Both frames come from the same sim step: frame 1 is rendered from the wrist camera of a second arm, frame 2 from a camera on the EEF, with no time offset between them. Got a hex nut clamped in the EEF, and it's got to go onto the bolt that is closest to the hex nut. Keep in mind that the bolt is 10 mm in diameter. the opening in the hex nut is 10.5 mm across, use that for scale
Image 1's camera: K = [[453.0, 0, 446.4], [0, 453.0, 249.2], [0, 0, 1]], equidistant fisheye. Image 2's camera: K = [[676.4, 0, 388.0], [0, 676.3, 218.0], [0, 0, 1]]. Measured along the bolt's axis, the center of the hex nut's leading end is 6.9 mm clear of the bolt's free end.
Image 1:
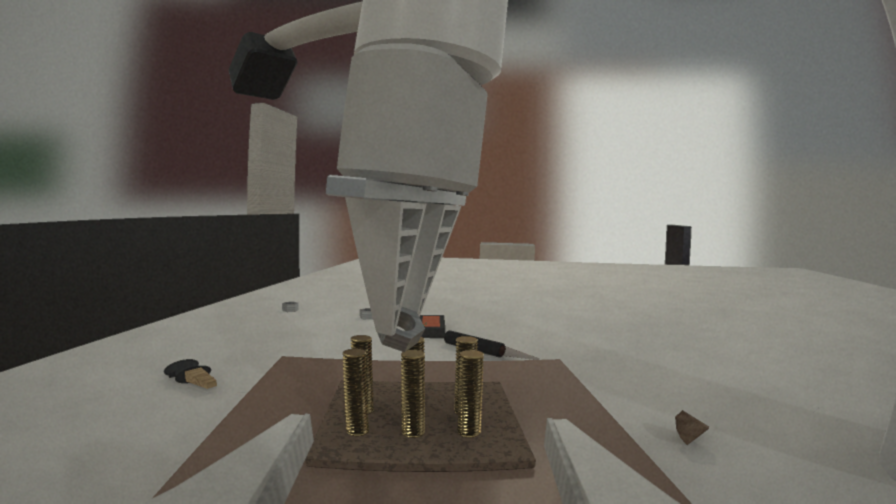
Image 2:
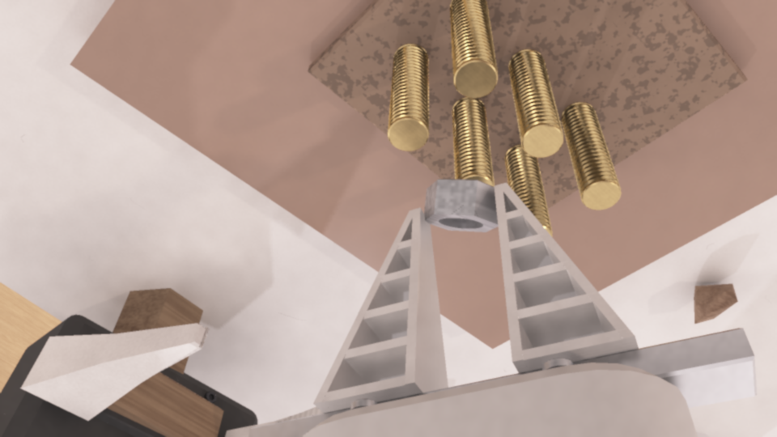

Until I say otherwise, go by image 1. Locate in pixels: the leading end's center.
(396, 335)
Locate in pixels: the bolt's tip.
(412, 353)
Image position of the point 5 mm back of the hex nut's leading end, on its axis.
(400, 326)
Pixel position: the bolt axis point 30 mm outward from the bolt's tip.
(413, 279)
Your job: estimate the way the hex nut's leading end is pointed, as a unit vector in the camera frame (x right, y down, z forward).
[-0.37, 0.77, 0.52]
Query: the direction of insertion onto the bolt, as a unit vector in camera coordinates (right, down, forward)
[-0.02, 1.00, 0.08]
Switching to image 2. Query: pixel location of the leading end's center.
(464, 188)
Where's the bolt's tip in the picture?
(475, 190)
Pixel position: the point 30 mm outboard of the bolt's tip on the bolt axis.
(482, 278)
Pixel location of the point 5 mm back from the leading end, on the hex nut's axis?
(462, 209)
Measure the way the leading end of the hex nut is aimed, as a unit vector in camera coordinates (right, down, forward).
[0.12, -0.97, 0.22]
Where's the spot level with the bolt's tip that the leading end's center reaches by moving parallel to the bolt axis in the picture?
(463, 170)
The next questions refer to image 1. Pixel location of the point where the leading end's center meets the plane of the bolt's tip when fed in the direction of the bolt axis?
(396, 351)
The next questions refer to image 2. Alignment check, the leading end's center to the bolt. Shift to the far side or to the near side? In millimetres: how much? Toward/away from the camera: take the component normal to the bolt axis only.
Far side, 6.5 mm
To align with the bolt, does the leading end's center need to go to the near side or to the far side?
Far side
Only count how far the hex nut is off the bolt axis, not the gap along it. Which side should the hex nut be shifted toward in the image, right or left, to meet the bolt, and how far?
Right, 2.6 mm
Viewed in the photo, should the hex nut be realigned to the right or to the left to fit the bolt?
Right
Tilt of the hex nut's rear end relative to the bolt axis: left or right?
Left
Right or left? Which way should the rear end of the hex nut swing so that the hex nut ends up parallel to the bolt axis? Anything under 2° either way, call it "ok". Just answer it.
Right
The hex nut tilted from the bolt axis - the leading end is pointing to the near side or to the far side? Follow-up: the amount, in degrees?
Near side, 34°
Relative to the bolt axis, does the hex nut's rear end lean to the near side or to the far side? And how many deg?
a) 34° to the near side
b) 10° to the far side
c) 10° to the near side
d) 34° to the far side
d
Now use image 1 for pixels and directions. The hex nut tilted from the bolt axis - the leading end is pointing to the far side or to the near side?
Far side
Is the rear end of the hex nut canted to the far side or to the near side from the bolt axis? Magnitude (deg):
Near side, 30°
